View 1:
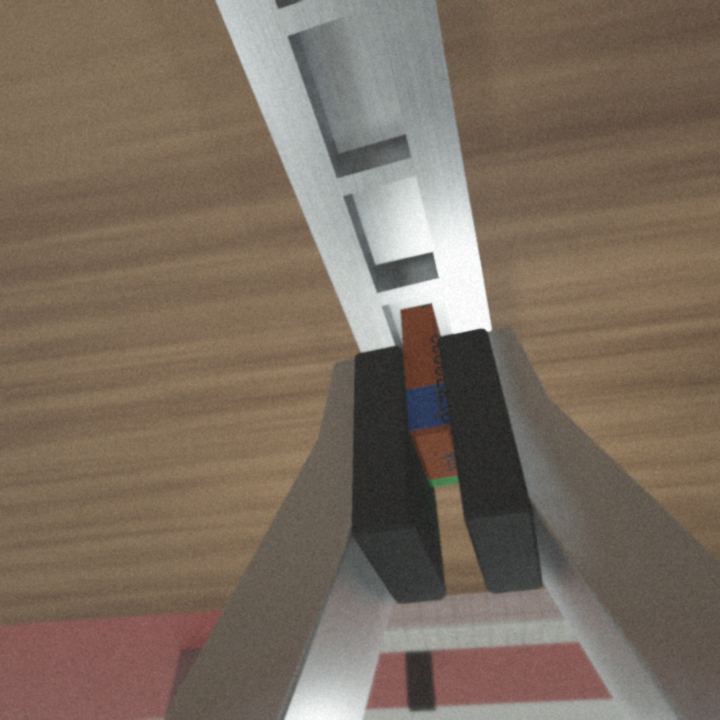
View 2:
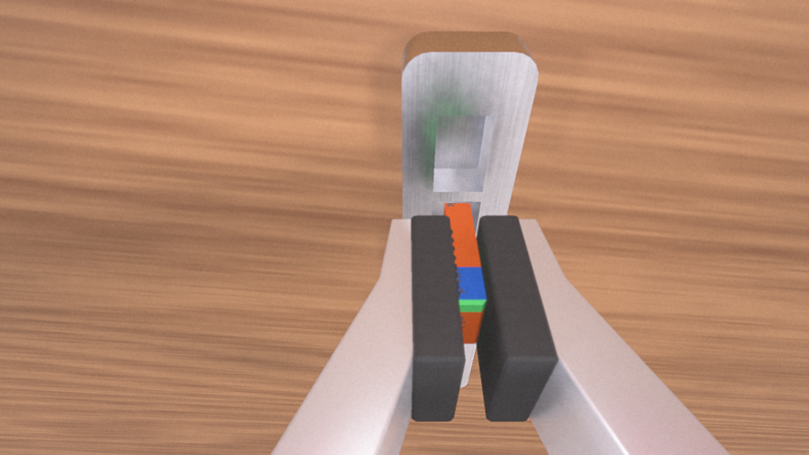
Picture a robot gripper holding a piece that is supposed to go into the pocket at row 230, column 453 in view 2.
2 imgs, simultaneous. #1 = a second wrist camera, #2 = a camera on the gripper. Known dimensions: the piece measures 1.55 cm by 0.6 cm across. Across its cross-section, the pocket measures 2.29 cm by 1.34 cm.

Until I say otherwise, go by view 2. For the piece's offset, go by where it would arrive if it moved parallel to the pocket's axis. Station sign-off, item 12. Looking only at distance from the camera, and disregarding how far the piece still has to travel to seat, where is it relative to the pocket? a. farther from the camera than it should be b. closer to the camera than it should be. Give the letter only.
b

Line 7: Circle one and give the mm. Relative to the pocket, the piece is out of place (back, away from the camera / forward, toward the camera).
Forward, toward the camera, 14.4 mm

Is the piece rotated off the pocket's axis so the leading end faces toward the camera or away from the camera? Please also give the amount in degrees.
0°
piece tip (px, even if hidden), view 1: (424, 333)
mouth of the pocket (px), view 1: (394, 240)
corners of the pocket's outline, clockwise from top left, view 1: (342, 195), (415, 176), (440, 278), (376, 293)
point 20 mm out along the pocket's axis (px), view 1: (399, 306)
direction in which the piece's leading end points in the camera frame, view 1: [0.00, -0.69, 0.72]
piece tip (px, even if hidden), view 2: (454, 224)
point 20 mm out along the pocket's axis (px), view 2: (459, 285)
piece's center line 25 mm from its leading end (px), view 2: (464, 309)
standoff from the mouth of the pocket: 12.0 mm
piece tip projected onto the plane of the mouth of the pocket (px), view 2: (450, 193)
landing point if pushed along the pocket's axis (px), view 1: (419, 294)

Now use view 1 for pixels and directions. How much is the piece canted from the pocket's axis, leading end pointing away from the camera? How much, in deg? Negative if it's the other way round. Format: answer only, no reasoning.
0
